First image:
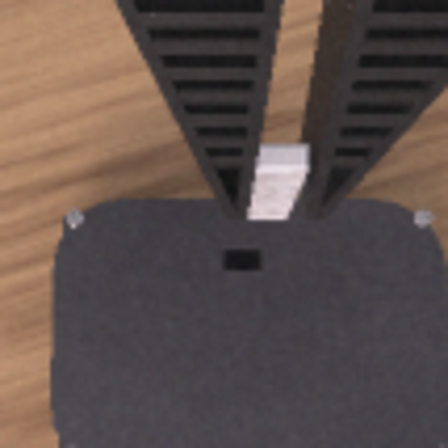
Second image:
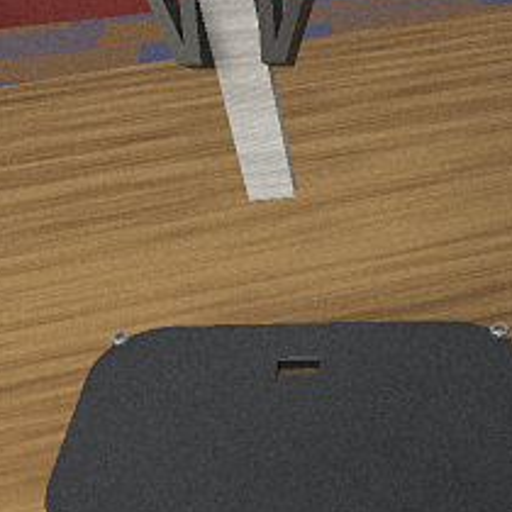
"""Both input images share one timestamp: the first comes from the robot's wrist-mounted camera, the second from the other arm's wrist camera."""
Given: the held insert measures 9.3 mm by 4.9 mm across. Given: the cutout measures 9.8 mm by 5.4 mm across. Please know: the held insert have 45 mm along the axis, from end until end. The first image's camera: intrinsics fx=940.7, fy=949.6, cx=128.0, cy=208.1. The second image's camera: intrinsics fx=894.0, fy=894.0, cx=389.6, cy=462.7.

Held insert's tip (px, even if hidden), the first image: (263, 210)
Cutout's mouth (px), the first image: (242, 259)
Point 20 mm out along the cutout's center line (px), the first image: (252, 241)
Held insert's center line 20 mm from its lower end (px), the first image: (270, 188)
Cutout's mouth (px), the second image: (297, 365)
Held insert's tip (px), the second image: (273, 194)
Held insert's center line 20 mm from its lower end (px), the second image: (252, 101)
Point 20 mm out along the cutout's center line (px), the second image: (288, 296)
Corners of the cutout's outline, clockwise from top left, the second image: (278, 358), (319, 358), (317, 372), (276, 373)
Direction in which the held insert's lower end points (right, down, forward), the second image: [0.10, 0.64, 0.76]
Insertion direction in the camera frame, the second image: [0.03, 0.69, 0.72]
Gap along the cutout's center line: 44 mm
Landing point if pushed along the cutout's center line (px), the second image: (296, 362)
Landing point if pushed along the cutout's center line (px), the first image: (240, 254)
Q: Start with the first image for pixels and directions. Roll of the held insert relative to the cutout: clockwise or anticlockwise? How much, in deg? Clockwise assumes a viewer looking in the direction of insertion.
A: 0°
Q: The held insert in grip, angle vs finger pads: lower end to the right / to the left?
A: Right
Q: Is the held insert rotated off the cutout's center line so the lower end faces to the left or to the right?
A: Right
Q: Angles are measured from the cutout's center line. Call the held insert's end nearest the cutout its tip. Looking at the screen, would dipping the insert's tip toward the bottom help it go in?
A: Yes
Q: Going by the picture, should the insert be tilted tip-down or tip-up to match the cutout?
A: tip-down
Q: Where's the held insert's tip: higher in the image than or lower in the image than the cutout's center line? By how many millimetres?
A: 1 mm higher
